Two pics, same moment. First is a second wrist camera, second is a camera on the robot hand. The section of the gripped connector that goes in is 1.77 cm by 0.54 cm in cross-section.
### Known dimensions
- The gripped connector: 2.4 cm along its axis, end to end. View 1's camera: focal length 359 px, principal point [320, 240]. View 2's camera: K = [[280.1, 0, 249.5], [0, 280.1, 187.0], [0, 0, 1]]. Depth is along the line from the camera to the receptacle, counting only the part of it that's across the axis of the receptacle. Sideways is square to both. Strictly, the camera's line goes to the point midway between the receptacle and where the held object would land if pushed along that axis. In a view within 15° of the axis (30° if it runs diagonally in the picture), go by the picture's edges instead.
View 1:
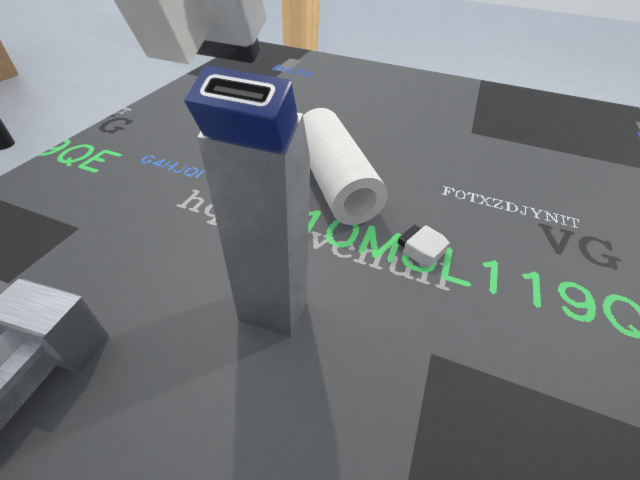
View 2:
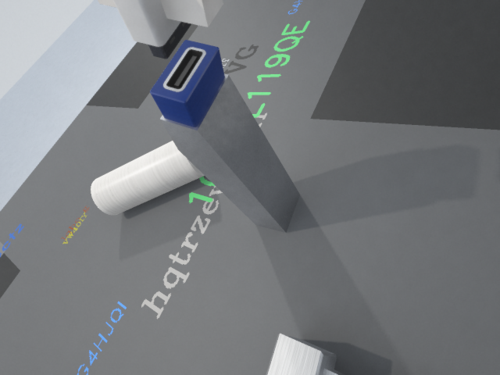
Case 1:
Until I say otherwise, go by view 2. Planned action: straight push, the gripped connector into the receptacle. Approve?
Yes. It's lined up and straight, so slide it straight in.

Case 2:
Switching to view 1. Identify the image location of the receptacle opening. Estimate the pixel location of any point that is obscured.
[237, 89]

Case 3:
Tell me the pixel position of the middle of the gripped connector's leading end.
[223, 50]

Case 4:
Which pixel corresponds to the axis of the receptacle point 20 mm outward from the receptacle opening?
[210, 16]

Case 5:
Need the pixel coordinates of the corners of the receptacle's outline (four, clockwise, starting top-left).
[211, 76], [272, 87], [264, 103], [202, 92]

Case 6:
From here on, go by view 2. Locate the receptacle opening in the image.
[185, 68]

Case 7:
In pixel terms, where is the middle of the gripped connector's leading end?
[173, 38]

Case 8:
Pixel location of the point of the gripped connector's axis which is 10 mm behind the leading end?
[161, 5]

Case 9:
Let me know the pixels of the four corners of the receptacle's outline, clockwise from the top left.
[189, 48], [204, 52], [180, 90], [165, 85]

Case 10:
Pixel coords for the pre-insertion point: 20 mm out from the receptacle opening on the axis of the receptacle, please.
[164, 11]

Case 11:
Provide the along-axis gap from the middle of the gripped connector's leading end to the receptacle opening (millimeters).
11.7

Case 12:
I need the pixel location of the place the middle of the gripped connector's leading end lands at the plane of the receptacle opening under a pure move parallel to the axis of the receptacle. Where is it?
[184, 68]

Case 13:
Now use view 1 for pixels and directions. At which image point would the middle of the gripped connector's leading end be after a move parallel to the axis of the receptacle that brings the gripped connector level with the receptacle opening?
[237, 89]
